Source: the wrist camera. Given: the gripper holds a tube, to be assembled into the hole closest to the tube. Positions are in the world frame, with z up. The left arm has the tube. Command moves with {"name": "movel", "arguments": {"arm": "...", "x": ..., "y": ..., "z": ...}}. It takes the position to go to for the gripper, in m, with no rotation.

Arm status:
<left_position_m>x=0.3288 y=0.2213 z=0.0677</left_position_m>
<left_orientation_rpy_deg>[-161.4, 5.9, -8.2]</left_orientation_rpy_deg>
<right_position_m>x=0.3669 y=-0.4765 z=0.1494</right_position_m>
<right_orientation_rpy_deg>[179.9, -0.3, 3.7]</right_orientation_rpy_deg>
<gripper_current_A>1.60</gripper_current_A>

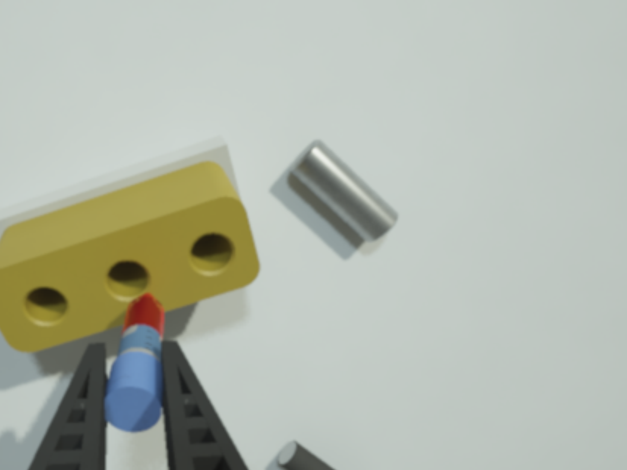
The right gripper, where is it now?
x=0.3669 y=-0.4765 z=0.1494
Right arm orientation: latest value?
[179.9, -0.3, 3.7]
